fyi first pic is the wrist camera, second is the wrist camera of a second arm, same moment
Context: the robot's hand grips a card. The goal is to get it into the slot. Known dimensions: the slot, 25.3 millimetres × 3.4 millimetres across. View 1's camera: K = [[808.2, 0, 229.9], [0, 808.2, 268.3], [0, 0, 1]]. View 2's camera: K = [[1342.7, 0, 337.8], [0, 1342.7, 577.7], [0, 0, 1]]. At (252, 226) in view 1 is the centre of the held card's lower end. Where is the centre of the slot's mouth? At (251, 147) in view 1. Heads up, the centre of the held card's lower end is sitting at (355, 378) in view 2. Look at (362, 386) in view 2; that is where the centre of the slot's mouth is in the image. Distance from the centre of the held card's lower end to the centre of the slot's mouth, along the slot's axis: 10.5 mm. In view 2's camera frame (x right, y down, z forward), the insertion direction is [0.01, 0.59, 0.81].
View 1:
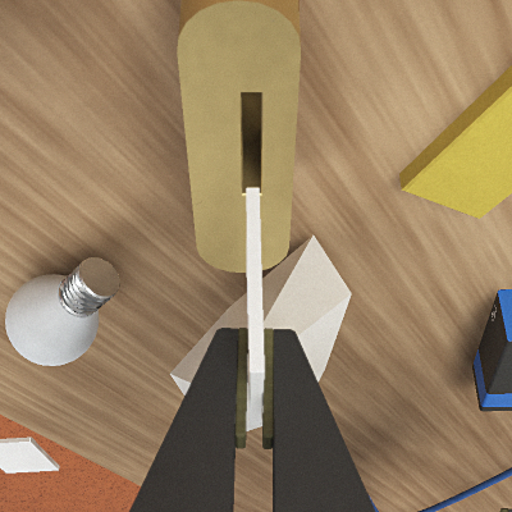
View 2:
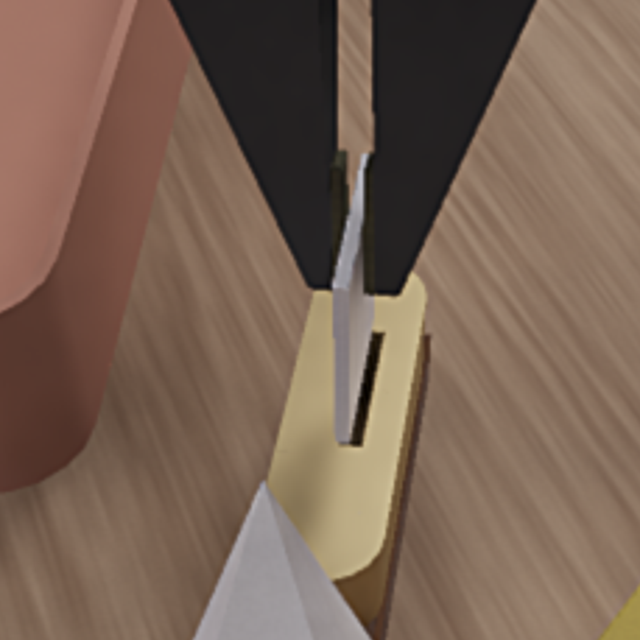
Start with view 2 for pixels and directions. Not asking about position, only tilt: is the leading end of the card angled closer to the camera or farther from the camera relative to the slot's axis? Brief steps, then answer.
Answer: If it were straight, the card would be seen about 45° from end-on
It's seen about 39° from end-on
Its tail end leans 45 - 39 = 6° closer to the camera, so its leading end points farther from the camera
So: Farther

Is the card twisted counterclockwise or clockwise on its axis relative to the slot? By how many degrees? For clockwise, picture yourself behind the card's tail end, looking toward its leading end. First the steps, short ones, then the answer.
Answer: Across its leading end, its midline runs from (348, 377) to (362, 379)
Matched to the slot, that would run from (348, 377) to (362, 379)
So it's rolled about 0°
So: 0°

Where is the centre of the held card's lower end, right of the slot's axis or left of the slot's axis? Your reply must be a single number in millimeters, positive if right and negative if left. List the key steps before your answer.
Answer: Leading end at (355, 378), slot at (362, 386)
Gap along the axis ≈ 10.5 mm
Pushed straight in, it lands at (355, 427)
Its miss has a component of 7.6 px left
Scale that way ≈ 6.42 px/mm
Offset = 7.6 / 6.42 = 1.2 mm
So: -1.2

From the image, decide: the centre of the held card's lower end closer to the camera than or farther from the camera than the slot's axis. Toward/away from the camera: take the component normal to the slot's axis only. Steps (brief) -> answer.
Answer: View 2: leading end at (355, 378), slot at (362, 386)
View 1: leading end at (252, 226), slot at (251, 147)
Let g be the gap along the axis, d the offset away from view 2's camera, and s the offset to the right in view 2
s ≈ -1.2 mm
In view 2 it looks 1.1 mm out along the axis: 0.7 g + 0.71 d = 1.1
In view 1 it looks 13.7 mm out along the axis: 0.73 g - 0.67 d - 0.1 s = 13.7
Solving: g = 10.5 mm, d = -8.8 mm
So: Closer

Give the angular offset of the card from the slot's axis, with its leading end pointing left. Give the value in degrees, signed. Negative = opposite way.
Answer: 0
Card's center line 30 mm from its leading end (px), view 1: (256, 388)
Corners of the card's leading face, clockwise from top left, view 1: (246, 187), (259, 186), (257, 260), (246, 260)
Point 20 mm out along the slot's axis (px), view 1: (251, 240)
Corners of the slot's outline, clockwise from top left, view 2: (363, 330), (384, 332), (361, 446), (339, 444)
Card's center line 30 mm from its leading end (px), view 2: (356, 229)
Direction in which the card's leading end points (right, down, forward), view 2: [0.01, 0.51, 0.86]
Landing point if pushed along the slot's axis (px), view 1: (252, 180)
